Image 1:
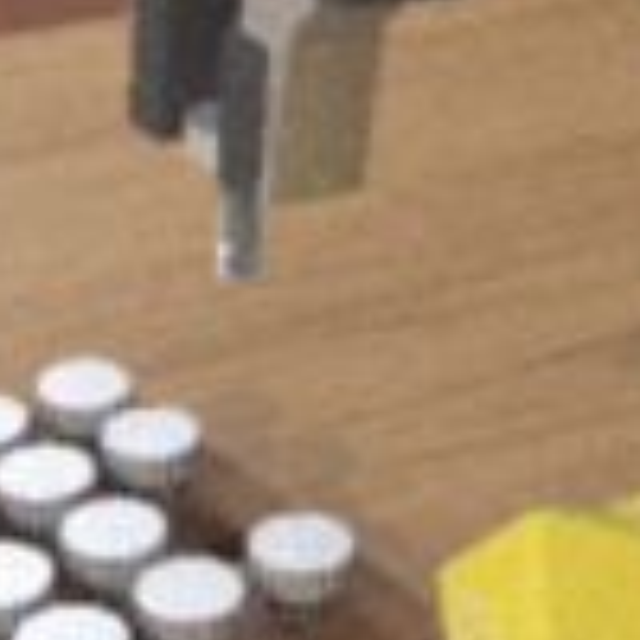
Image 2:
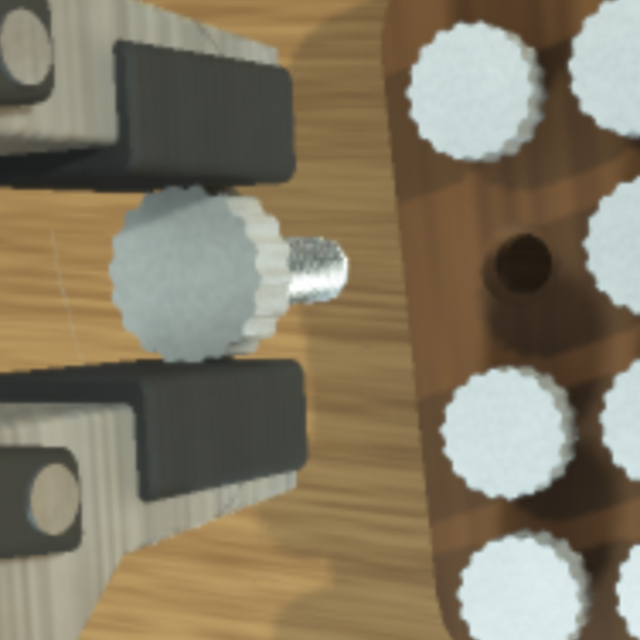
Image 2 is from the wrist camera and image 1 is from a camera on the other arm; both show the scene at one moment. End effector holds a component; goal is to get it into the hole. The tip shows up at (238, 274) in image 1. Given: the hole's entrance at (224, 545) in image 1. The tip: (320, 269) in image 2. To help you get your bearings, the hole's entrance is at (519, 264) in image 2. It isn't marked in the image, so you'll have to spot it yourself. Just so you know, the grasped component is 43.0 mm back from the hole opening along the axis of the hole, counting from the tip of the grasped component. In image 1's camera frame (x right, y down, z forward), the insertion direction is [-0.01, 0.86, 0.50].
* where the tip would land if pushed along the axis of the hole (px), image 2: (492, 266)
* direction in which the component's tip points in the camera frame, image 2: [0.43, -0.15, 0.89]
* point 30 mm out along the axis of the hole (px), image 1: (220, 364)
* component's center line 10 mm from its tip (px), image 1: (238, 206)
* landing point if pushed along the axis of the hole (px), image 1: (242, 538)
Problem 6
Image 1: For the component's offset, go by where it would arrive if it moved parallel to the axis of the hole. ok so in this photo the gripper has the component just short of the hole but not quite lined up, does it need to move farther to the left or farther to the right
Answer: farther to the left
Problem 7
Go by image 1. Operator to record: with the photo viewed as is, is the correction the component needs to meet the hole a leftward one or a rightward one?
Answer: Leftward
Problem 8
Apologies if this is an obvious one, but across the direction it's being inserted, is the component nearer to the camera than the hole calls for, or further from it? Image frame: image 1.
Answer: further
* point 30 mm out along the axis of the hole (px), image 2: (411, 265)
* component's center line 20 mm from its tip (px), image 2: (200, 274)
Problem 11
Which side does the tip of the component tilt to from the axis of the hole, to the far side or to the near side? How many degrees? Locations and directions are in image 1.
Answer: near side, 1 degree
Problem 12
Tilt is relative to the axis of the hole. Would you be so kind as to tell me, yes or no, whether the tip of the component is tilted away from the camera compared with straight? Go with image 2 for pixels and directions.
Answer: No
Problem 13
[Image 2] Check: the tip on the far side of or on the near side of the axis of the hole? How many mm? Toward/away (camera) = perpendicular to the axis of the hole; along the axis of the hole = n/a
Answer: far side, 3 mm
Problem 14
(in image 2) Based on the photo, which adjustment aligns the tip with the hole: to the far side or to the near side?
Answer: near side
